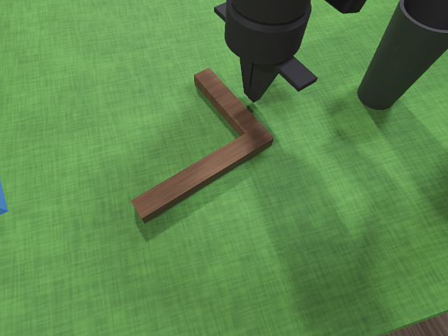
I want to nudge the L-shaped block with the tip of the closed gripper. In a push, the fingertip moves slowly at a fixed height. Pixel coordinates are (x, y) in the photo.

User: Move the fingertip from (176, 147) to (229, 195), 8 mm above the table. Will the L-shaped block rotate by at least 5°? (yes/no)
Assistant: yes
